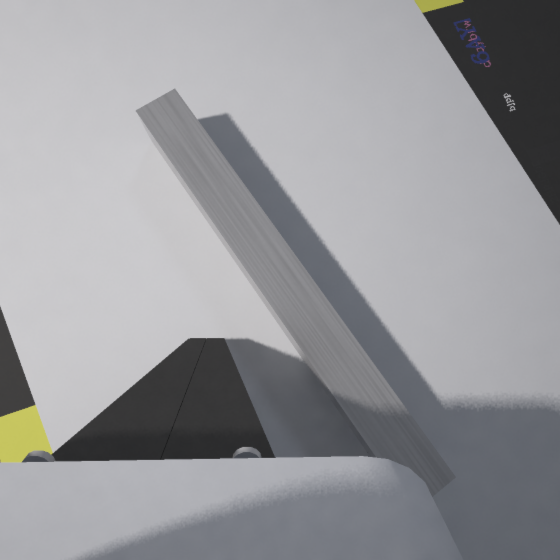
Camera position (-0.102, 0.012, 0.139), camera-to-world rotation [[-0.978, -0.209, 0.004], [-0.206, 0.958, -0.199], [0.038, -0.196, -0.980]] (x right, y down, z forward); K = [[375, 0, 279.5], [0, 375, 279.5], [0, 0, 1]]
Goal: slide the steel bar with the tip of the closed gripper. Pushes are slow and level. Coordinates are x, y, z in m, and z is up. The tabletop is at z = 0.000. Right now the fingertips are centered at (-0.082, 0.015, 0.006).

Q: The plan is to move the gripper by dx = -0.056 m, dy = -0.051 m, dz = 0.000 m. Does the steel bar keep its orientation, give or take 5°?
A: No

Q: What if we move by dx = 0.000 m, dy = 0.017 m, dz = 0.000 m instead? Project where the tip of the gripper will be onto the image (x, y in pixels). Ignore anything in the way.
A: (195, 399)
